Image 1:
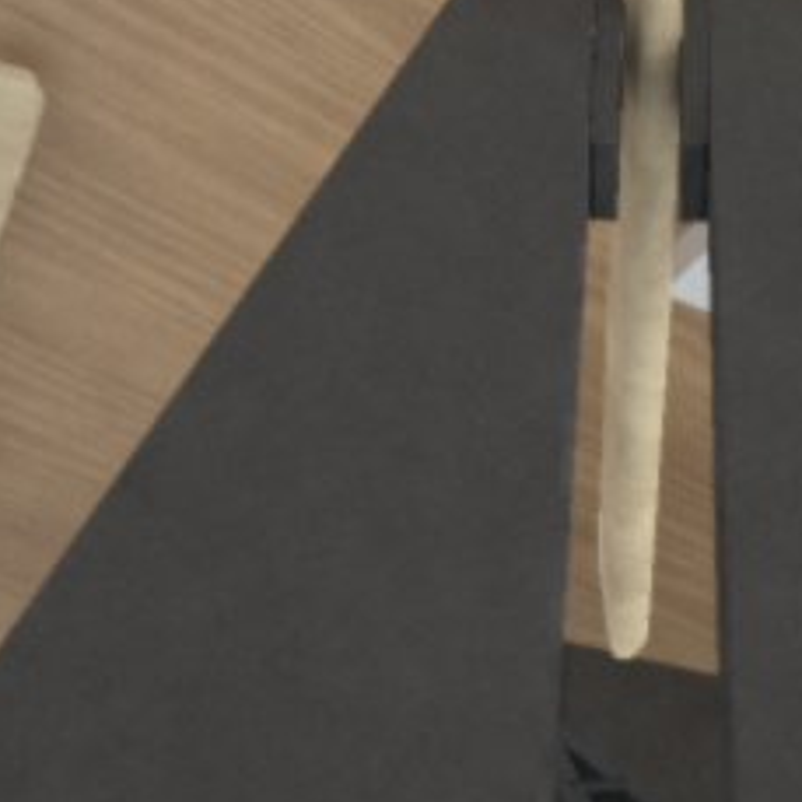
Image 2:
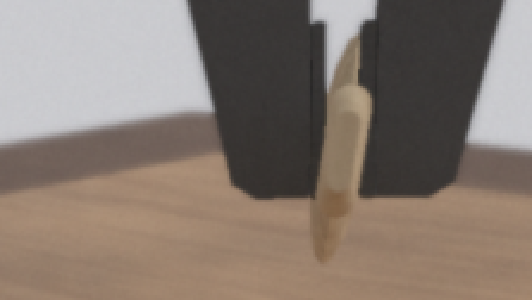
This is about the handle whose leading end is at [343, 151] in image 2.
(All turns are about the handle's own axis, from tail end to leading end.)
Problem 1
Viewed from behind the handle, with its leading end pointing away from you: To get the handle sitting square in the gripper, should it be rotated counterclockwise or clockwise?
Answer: clockwise
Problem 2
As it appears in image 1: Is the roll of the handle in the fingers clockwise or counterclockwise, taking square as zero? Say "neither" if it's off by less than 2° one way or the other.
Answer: counterclockwise
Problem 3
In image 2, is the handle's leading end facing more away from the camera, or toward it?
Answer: toward
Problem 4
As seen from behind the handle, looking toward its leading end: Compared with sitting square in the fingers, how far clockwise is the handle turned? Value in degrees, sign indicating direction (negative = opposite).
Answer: -8
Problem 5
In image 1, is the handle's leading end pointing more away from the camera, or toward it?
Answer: away
